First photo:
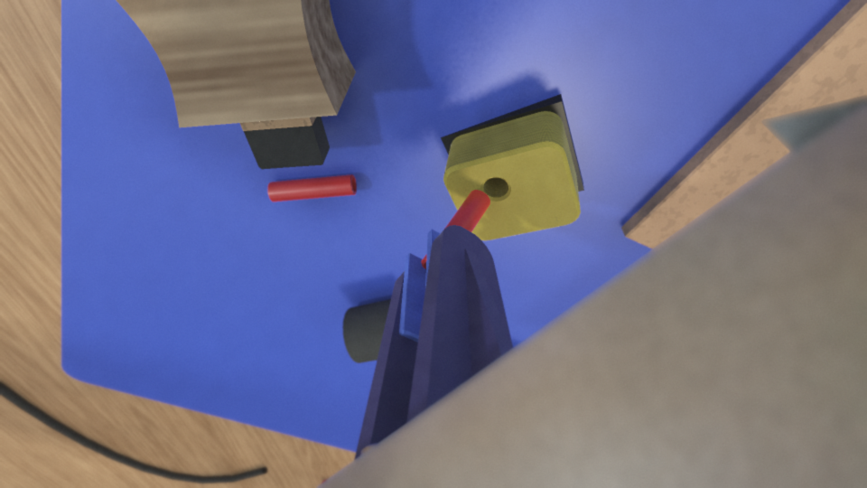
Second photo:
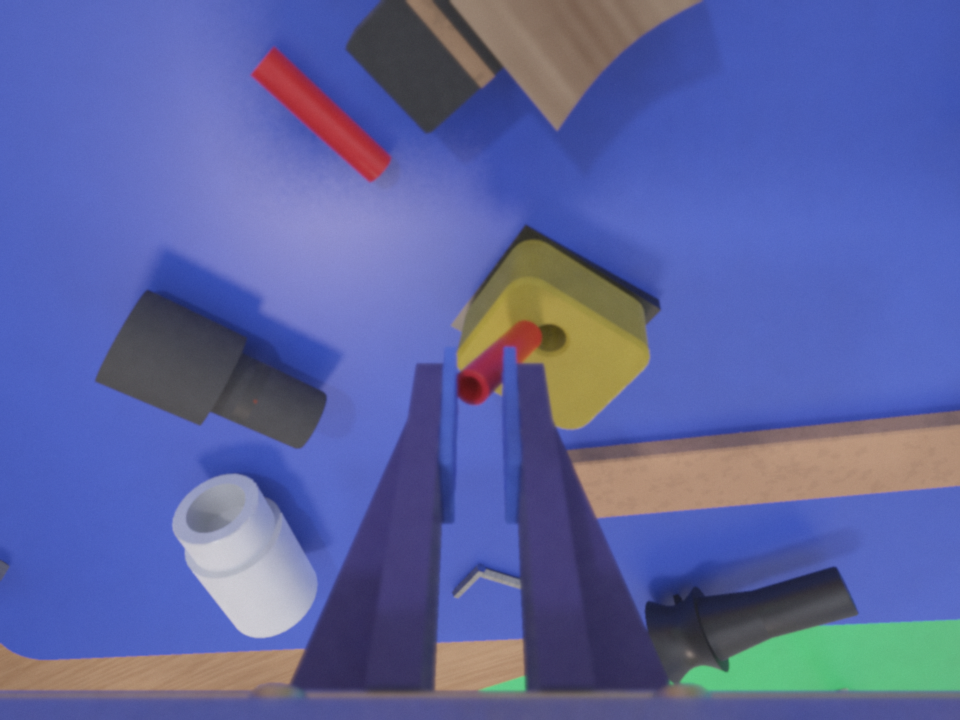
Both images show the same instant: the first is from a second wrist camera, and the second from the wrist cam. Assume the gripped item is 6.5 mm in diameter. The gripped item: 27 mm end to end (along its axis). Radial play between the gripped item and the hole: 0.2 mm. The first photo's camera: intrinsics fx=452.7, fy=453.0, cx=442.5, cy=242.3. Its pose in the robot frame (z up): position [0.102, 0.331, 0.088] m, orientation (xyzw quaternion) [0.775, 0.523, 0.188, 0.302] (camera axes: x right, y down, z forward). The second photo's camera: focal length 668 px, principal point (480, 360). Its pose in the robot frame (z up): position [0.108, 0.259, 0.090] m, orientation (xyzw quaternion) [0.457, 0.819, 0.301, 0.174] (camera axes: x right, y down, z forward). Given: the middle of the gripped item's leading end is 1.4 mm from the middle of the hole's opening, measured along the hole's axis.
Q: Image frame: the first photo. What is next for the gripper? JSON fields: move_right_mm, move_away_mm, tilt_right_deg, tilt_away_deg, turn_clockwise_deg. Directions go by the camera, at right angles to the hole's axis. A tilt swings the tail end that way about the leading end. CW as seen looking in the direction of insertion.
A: {"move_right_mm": 4.1, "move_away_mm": -2.9, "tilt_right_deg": 21, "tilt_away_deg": -7, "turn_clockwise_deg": 0}

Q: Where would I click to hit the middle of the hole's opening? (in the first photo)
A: (495, 189)

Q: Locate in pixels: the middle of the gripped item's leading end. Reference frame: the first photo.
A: (480, 198)

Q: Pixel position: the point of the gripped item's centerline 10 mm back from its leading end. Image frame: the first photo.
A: (463, 222)

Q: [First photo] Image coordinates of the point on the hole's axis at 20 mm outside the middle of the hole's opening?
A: (491, 238)

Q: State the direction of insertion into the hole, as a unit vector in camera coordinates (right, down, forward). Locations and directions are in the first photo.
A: [0.14, -0.69, 0.71]

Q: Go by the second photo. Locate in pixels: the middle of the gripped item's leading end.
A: (526, 335)

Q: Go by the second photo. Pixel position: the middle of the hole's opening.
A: (549, 340)

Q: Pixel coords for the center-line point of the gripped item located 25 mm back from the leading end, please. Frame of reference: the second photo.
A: (475, 382)

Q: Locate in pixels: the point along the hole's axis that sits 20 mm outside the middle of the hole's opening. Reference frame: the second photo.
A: (545, 403)

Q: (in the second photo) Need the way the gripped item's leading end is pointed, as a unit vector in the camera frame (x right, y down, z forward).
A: [0.40, -0.35, 0.85]

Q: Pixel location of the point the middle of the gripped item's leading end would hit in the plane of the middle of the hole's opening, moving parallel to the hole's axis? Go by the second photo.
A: (526, 331)

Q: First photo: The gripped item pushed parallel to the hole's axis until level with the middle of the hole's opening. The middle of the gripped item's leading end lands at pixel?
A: (480, 195)
